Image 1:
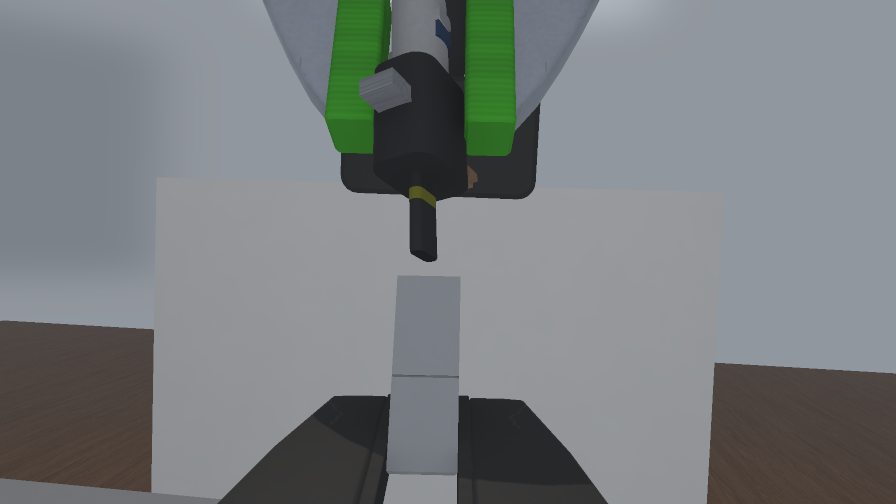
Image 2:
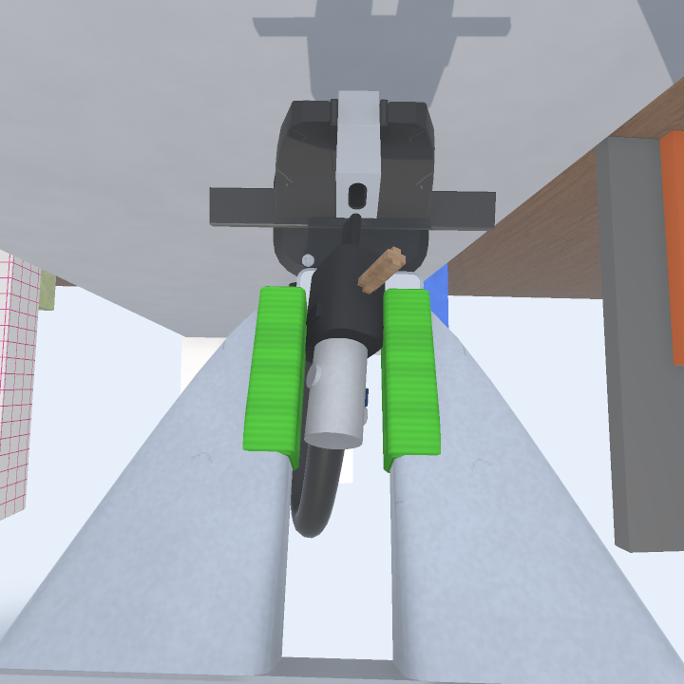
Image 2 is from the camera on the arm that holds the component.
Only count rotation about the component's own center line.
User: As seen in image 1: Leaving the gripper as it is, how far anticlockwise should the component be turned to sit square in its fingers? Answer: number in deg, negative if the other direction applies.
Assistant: -27
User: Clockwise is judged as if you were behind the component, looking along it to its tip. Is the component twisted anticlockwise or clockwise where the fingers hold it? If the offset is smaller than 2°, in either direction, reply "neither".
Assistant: clockwise
